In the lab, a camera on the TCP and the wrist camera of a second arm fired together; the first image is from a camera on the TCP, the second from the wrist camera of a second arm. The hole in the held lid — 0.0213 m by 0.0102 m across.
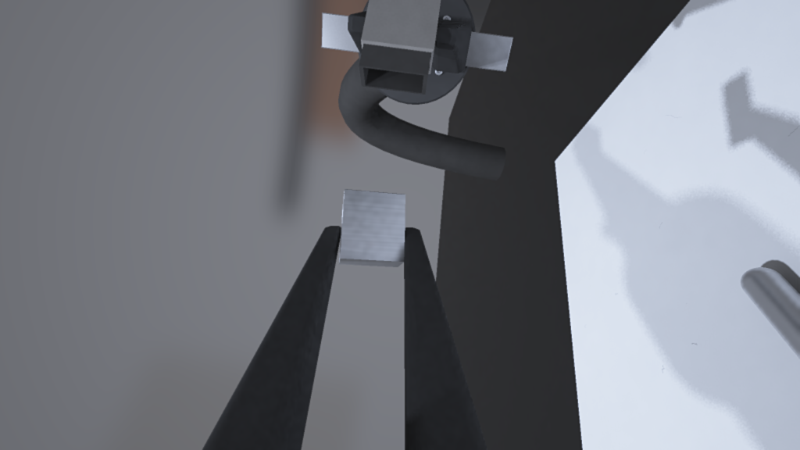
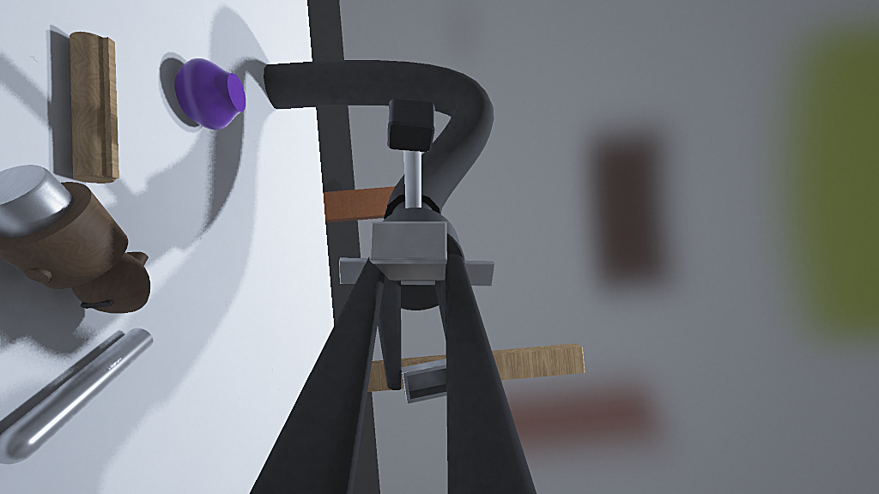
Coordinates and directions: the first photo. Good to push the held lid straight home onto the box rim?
Not yet. Tilt the held lid's rear end 7 deg left, pivoting on its leading end. Twist it 10 deg counterclockwise, as seen from its rear end. Move the held lid 49.3 mm toward the camera. Then guide it straight on.
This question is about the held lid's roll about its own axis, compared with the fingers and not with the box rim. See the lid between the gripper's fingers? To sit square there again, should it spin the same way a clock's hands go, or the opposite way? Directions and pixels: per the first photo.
It should spin the opposite way to a clock's hands, by 10°.
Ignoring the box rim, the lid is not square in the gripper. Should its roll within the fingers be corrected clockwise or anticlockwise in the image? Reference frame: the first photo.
Anticlockwise
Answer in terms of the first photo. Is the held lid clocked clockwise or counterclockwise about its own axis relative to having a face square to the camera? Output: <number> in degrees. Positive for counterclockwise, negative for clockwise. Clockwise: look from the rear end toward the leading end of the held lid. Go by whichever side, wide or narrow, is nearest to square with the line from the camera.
-6
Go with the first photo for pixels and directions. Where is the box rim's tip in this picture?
(393, 80)
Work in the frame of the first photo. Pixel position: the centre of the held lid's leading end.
(373, 197)
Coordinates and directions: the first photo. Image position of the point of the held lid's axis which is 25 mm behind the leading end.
(371, 254)
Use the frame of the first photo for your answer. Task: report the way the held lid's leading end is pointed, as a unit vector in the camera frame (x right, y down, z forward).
[0.02, -0.96, 0.28]
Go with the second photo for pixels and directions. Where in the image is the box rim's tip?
(418, 269)
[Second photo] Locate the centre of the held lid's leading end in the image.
(431, 382)
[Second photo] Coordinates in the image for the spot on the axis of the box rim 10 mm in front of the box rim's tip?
(419, 272)
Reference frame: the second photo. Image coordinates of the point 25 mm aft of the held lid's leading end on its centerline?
(426, 377)
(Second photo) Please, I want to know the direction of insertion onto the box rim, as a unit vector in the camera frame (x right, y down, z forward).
[0.00, -0.22, -0.98]
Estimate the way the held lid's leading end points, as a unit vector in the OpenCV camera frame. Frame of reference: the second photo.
[0.12, -0.21, -0.97]
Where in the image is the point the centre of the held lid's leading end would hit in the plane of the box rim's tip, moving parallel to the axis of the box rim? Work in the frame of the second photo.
(430, 389)
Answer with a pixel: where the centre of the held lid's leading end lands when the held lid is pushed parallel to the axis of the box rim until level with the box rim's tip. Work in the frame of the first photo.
(381, 151)
